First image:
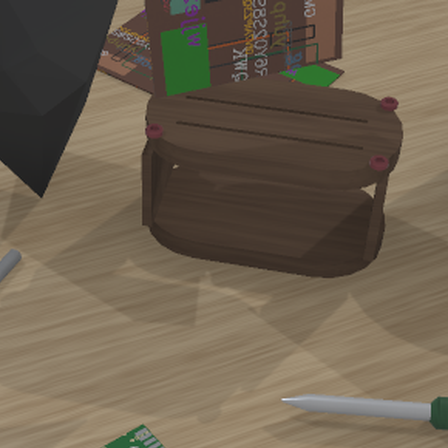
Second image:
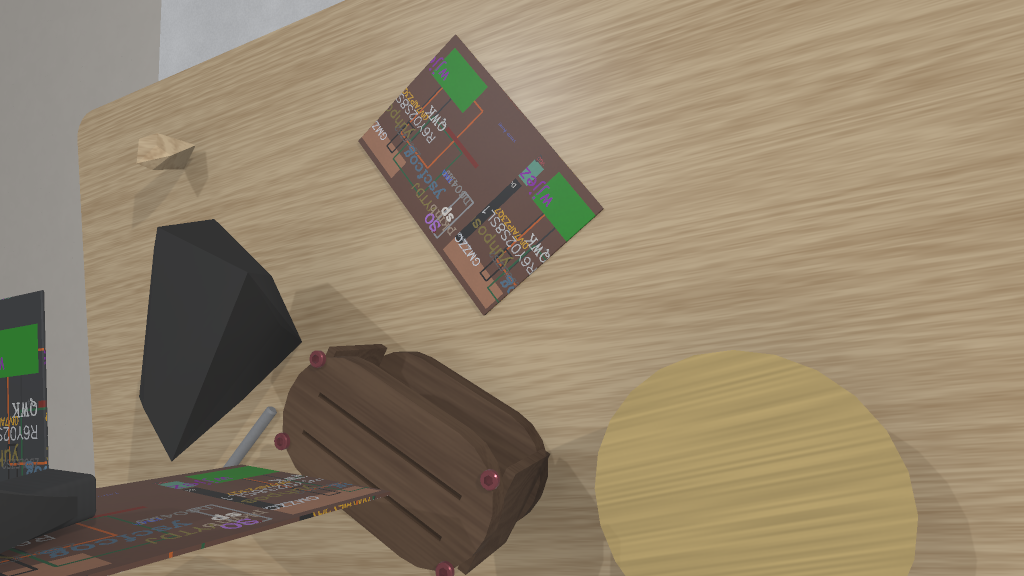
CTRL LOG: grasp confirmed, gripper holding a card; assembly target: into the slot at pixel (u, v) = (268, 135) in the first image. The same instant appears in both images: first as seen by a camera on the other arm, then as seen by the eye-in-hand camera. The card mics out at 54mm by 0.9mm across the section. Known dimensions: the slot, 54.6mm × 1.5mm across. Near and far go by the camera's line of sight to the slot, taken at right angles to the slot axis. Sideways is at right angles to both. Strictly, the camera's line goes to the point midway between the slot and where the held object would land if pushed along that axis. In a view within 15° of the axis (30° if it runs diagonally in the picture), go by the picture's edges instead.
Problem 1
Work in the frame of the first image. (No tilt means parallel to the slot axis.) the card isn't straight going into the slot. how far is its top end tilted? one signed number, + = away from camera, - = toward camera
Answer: +1.9°

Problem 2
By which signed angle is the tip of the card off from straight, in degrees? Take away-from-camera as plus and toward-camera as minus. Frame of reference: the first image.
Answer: -1.9°

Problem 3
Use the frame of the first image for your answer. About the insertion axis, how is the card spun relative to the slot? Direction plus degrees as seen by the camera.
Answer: CCW 26.8°

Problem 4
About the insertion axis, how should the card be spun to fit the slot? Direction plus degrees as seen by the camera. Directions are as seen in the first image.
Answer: CW 26.8°

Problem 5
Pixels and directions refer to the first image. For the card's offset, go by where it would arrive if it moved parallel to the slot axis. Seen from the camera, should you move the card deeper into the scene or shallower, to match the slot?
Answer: Shallower

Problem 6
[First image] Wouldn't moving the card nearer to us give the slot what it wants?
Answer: Yes

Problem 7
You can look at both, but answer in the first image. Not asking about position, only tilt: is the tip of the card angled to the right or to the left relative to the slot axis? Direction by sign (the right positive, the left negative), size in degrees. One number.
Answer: 5.5

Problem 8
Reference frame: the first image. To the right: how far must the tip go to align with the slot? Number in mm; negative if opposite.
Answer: 6.7

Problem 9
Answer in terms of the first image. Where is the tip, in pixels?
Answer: [248, 78]

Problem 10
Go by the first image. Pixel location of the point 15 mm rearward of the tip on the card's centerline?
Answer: [246, 29]

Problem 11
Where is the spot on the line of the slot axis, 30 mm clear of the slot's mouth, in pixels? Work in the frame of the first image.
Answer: [276, 43]

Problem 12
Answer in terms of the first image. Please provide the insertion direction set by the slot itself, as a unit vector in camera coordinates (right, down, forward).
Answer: [0.01, 0.66, 0.75]

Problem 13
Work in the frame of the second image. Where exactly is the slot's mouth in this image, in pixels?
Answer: [367, 482]

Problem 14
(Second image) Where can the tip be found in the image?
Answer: [310, 478]

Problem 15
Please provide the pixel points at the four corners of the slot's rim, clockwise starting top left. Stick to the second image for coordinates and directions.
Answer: [305, 431], [439, 535], [437, 539], [303, 435]

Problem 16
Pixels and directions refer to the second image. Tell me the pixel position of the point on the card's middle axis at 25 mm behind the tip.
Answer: [227, 495]

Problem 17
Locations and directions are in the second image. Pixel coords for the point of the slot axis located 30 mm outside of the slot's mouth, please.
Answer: [290, 512]

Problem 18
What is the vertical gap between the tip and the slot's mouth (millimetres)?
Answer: 17.2

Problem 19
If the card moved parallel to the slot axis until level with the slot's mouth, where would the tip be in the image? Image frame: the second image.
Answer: [352, 464]

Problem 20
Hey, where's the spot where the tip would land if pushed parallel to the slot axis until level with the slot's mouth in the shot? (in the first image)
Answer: [245, 128]

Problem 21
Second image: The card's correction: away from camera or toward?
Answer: Toward the camera.

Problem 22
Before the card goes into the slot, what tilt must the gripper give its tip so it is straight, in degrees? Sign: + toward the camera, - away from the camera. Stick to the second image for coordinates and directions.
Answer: -2.9°
